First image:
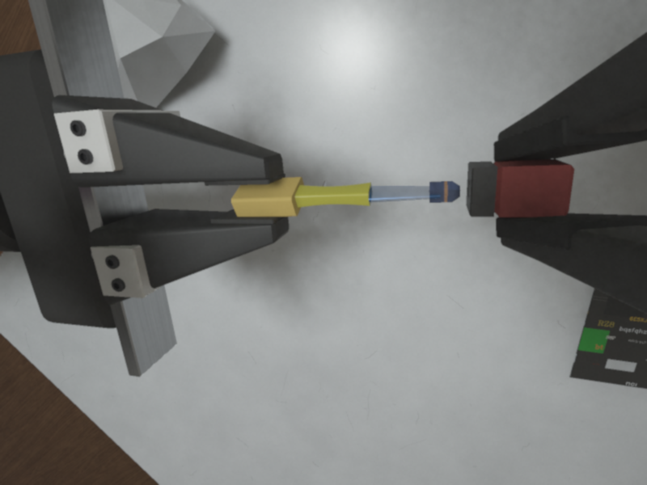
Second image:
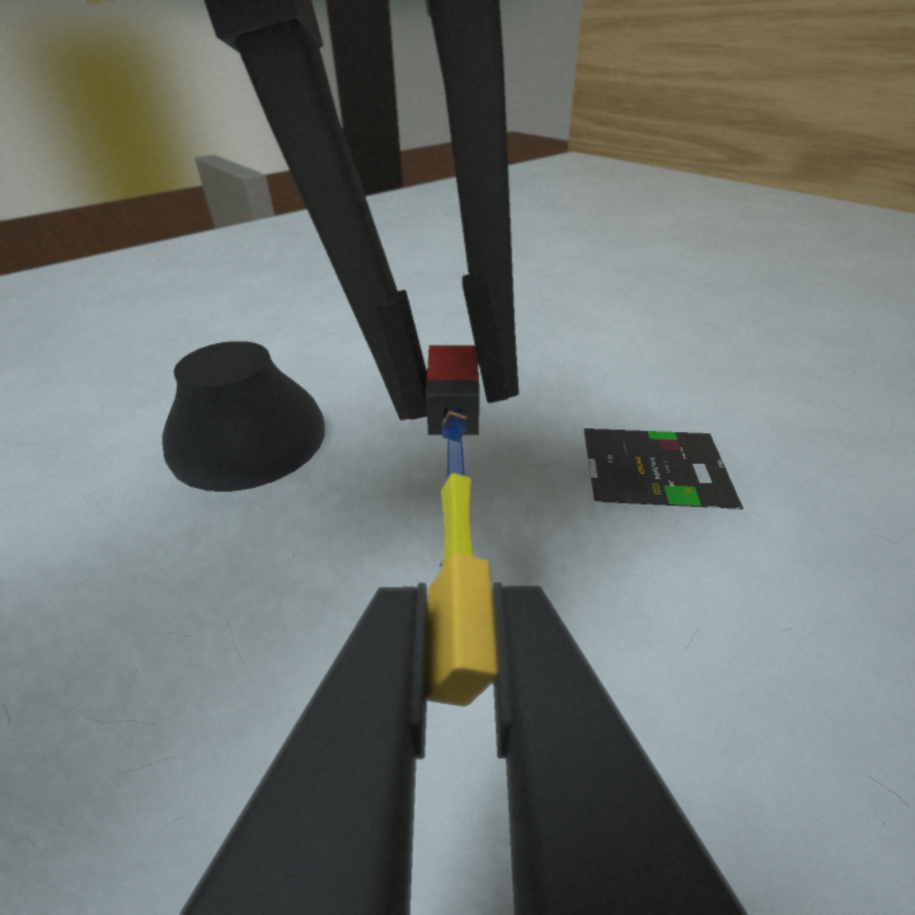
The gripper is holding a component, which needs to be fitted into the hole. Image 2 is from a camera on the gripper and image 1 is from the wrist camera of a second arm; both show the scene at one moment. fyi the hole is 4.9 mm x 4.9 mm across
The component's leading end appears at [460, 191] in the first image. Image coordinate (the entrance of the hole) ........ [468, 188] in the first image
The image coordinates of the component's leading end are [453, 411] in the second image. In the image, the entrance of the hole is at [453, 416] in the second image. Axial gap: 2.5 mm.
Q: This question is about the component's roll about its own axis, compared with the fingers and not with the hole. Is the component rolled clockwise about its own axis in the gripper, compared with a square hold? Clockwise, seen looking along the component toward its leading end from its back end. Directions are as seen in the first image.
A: Yes

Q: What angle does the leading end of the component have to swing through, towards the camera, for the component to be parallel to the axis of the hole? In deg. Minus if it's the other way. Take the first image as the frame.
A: 0

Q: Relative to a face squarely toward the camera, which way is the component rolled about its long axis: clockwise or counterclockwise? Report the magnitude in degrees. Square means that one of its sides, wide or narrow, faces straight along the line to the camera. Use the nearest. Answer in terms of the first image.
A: Unclear from this view: somewhere between 57 deg clockwise and 27 deg clockwise. I'd look again from closer, or from another side.

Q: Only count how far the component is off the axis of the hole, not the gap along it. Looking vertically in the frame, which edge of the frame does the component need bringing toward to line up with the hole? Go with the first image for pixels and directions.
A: The top edge

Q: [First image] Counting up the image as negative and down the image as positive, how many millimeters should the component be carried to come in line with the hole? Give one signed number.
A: -1 mm

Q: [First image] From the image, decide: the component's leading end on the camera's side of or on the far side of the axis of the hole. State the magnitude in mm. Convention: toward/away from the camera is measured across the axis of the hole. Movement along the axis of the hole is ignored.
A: 3 mm to the camera's side

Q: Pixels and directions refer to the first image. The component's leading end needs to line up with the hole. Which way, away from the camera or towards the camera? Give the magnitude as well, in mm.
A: 3 mm away

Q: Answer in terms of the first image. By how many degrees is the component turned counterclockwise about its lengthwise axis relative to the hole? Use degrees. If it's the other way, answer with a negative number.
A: -24

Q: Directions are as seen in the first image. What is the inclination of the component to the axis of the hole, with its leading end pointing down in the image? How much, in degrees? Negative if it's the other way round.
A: -1
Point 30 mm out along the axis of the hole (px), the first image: [363, 189]
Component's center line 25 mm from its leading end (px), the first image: [370, 194]
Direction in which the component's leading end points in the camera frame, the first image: [0.96, 0.00, -0.28]
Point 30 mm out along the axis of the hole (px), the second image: [452, 505]
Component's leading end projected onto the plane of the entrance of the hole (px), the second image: [453, 405]
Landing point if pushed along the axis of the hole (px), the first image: [469, 191]
